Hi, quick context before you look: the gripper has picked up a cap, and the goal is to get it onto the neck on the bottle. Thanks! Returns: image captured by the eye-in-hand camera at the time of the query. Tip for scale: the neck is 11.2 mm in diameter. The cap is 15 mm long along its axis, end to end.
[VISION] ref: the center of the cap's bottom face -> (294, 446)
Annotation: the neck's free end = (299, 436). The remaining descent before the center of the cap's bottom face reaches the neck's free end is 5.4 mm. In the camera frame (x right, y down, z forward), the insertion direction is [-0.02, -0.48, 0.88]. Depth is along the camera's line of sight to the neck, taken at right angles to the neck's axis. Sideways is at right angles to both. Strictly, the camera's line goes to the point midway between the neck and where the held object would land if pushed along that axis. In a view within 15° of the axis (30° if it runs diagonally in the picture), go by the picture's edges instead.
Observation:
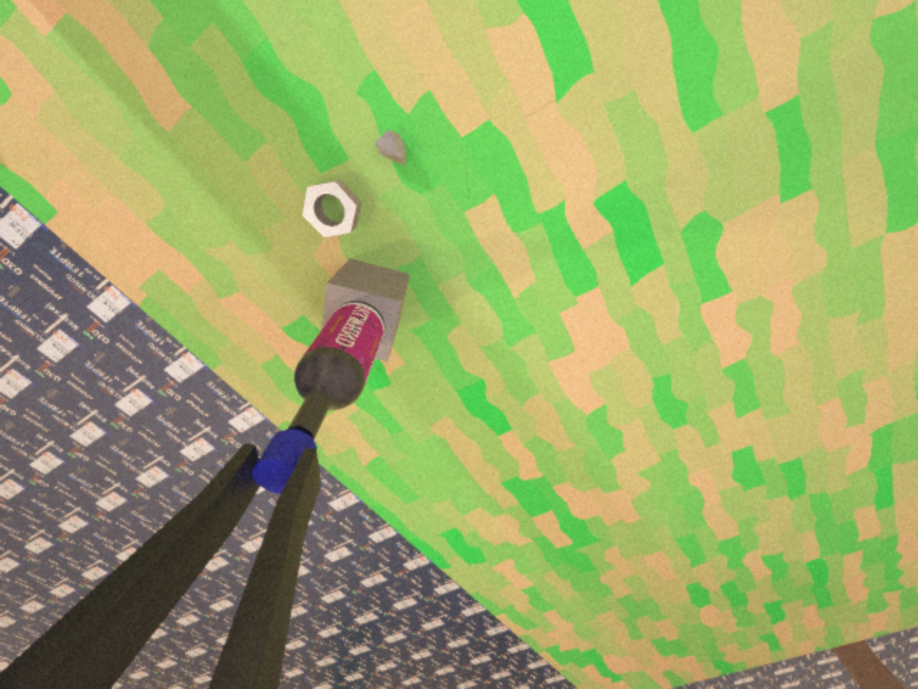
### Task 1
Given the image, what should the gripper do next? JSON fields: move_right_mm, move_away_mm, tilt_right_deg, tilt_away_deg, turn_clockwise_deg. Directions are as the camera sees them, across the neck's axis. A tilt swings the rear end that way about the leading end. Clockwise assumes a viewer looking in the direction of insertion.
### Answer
{"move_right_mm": 0.0, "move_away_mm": -0.1, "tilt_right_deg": 0, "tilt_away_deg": 0, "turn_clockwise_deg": 0}
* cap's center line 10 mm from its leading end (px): (283, 466)
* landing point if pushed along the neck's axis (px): (299, 436)
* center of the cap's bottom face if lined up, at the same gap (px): (294, 446)
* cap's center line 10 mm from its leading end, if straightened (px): (283, 466)
